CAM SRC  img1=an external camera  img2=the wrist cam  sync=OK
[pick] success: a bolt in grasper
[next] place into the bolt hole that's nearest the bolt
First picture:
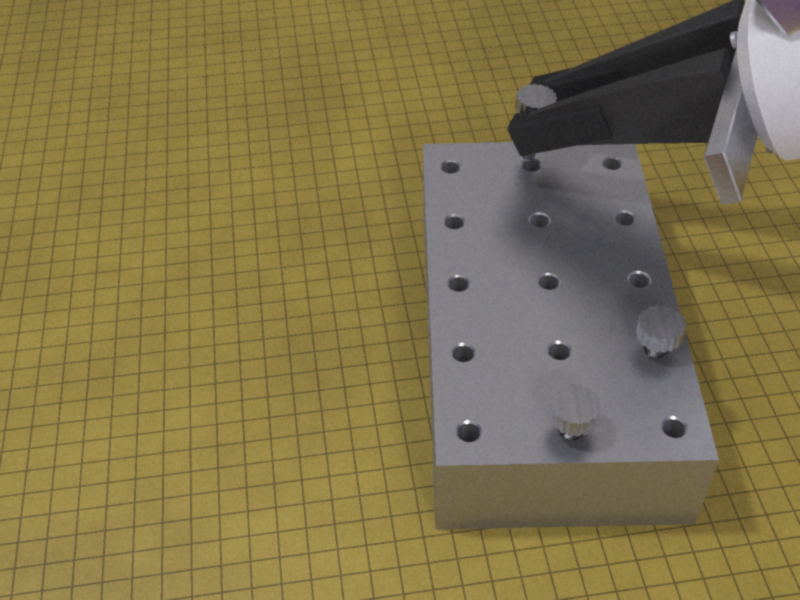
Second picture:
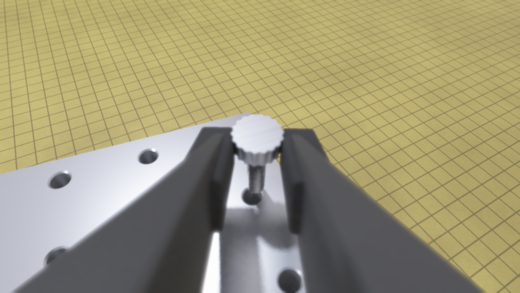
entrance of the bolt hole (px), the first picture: (531, 164)
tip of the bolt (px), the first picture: (527, 156)
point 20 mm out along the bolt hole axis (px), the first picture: (535, 121)
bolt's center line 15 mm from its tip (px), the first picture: (532, 124)
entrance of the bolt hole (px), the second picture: (252, 195)
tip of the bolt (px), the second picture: (255, 186)
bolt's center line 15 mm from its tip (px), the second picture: (256, 160)
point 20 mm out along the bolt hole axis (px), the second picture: (252, 158)
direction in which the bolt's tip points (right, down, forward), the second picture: [-0.03, 0.63, 0.77]
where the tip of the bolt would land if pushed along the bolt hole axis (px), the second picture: (255, 190)
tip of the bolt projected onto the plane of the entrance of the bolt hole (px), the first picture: (526, 161)

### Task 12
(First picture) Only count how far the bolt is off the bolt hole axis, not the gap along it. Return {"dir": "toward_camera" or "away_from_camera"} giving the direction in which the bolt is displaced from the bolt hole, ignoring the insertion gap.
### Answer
{"dir": "away_from_camera"}

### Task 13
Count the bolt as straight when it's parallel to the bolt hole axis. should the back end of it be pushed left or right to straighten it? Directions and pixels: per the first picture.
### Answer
left

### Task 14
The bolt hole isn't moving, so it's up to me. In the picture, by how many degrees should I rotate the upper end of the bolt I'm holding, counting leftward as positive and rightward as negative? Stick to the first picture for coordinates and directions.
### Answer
3°

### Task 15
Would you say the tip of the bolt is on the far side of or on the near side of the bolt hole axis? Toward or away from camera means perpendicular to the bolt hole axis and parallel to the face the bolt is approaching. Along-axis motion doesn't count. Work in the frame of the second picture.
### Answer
far side
